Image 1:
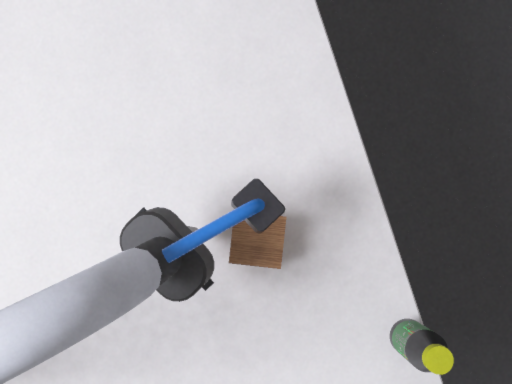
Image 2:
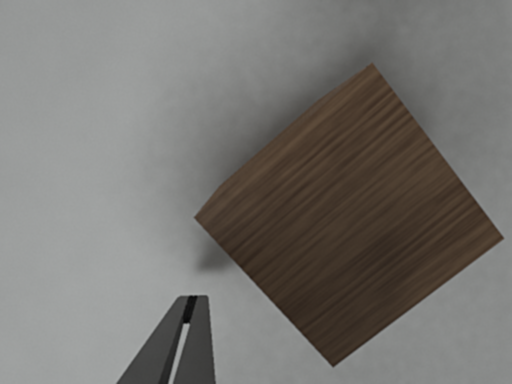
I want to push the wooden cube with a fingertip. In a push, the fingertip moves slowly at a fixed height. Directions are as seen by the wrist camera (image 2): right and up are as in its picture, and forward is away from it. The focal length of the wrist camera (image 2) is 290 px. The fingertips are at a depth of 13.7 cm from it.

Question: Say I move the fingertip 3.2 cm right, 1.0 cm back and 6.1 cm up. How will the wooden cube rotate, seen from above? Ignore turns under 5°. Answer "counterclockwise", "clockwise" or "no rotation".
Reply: clockwise

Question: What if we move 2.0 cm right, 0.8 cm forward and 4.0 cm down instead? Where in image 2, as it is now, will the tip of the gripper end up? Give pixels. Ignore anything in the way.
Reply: (237, 372)

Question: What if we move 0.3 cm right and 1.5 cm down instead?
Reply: (200, 329)

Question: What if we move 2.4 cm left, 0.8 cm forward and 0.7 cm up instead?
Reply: (148, 277)

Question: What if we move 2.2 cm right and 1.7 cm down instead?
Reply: (239, 335)
